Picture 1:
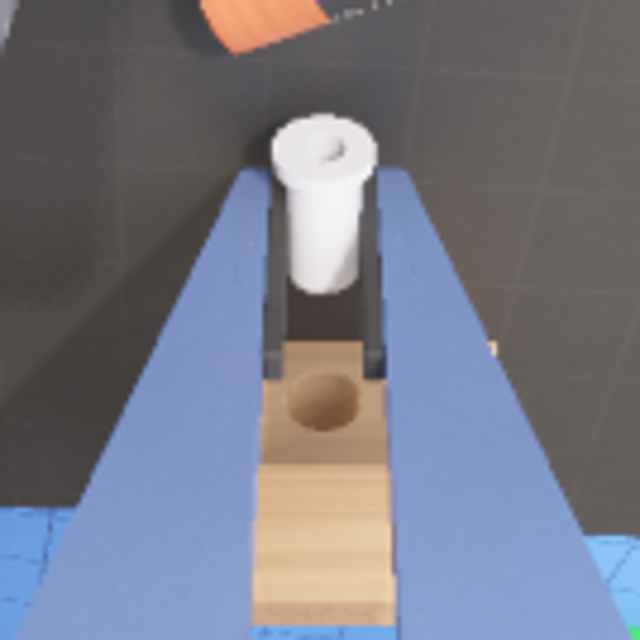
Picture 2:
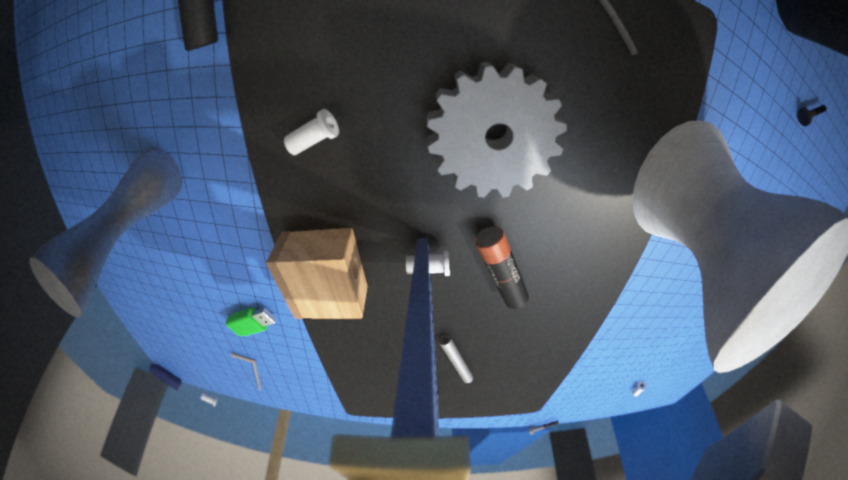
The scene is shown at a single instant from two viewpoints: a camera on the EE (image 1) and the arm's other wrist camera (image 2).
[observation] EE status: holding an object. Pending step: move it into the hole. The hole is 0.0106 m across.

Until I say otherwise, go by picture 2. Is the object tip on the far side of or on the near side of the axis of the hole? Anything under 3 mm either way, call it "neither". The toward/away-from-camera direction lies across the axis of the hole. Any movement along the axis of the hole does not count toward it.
neither
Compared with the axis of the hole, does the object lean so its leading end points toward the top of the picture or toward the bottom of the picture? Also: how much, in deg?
0°
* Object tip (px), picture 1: [323, 267]
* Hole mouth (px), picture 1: [323, 399]
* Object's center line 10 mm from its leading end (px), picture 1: [323, 209]
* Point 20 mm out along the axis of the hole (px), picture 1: [323, 300]
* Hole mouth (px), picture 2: [355, 268]
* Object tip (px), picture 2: [407, 264]
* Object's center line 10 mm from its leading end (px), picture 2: [428, 263]
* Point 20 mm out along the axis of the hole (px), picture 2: [396, 266]
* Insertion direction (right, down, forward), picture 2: [-1.00, 0.05, 0.04]
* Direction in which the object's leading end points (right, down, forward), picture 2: [-1.00, 0.05, 0.04]
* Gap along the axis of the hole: 25.1 mm
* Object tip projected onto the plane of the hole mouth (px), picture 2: [355, 267]
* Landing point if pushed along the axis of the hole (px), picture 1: [323, 395]
